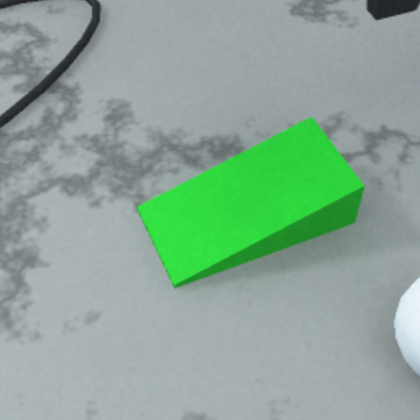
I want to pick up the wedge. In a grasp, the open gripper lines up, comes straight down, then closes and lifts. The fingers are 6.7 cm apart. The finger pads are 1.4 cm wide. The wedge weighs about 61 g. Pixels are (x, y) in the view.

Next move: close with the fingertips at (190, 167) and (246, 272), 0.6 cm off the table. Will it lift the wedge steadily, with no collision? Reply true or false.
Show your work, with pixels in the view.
Way in: clear.
The fingers overlap it by 0.7 cm from their tips.
Width at the pads: 4.7 cm
Once gripped, the pads press on it head-on.
Weight: about 61 g
Center of mass: (269, 196), 2.7 cm horizontally from the middle of where it's gripped
The pads can hold that.
Answer: true
